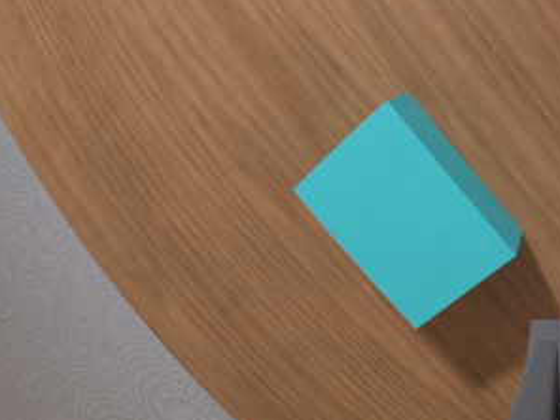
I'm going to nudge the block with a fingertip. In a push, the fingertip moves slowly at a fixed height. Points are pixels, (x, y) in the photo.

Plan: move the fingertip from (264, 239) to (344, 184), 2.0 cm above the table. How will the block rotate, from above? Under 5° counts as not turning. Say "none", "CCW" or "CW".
CW
